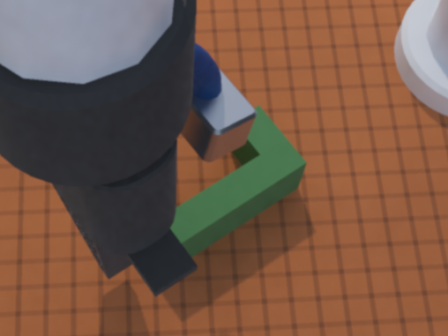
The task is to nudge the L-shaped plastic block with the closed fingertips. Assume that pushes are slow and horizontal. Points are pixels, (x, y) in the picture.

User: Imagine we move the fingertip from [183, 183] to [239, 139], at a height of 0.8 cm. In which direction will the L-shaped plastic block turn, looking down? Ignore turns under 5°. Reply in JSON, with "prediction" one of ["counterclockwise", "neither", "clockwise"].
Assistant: {"prediction": "clockwise"}
